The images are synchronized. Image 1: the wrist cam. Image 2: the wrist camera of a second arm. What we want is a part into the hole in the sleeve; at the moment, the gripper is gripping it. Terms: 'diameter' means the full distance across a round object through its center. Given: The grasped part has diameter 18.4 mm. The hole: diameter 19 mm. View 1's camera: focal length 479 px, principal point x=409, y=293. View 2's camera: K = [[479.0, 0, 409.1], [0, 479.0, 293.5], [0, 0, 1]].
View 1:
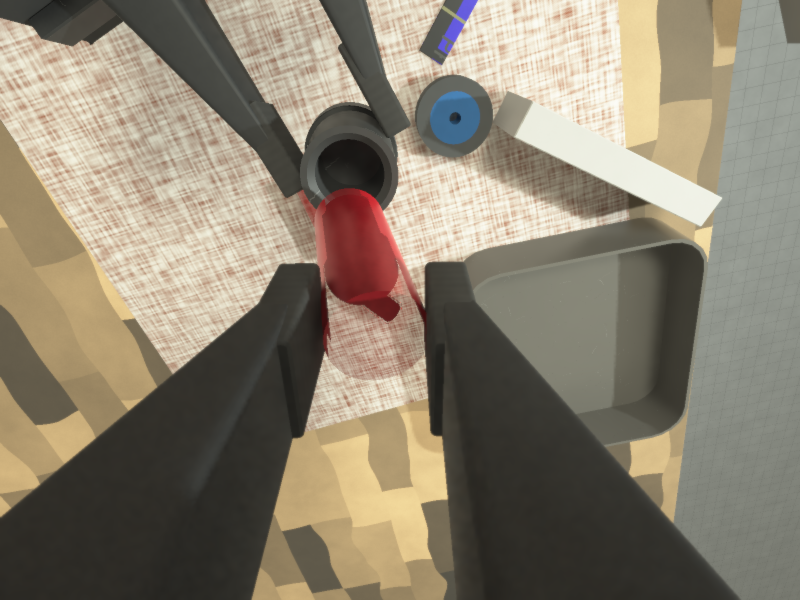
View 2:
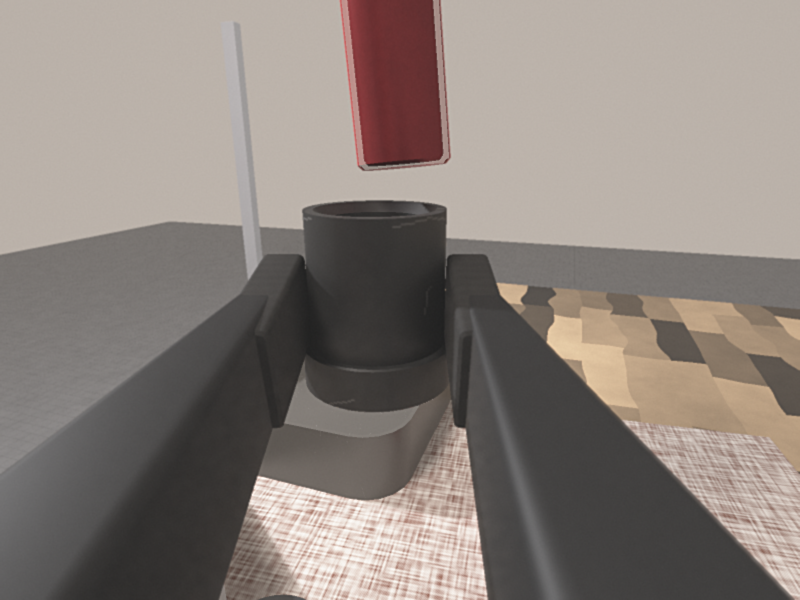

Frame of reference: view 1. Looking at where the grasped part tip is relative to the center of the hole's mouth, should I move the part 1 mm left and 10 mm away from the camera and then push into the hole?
No. That move goes the wrong way. Swing the part's back end 6.4 degrees left, pivoting on its leading end. Move the part 1 mm left and 10 mm toward the camera. Then slide it straight in.
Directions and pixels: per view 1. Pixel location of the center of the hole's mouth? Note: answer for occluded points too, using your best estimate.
x=349, y=176
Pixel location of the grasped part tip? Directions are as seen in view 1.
x=349, y=220
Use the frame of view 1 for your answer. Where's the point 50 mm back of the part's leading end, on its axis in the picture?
x=374, y=321
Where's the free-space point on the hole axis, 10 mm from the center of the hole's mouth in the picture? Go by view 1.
x=348, y=187
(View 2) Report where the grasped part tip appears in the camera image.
x=404, y=167
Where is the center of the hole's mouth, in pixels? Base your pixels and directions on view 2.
x=375, y=208
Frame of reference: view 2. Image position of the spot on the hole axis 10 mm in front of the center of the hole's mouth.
x=374, y=151
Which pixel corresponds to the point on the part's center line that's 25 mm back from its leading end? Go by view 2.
x=392, y=28
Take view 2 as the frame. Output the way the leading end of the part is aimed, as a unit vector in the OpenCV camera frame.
[0.09, 0.97, 0.23]
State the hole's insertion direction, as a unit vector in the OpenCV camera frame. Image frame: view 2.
[0.00, 0.95, 0.30]
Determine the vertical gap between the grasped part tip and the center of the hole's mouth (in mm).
7 mm
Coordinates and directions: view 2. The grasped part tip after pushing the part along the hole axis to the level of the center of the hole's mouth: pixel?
x=404, y=202
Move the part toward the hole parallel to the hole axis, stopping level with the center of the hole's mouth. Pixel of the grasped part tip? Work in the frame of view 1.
x=349, y=212
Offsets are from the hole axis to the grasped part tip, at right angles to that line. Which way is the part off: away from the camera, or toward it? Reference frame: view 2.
away
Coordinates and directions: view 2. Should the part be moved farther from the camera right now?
No
